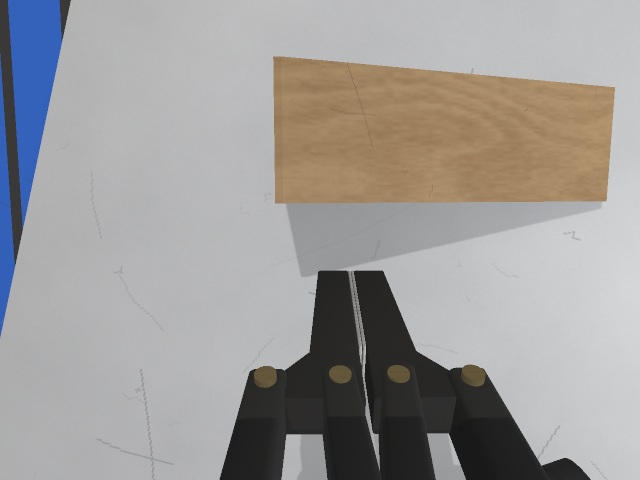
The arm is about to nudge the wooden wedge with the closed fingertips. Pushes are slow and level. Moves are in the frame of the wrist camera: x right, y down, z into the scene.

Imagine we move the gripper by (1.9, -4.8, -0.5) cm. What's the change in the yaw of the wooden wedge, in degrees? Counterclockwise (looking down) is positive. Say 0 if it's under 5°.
0
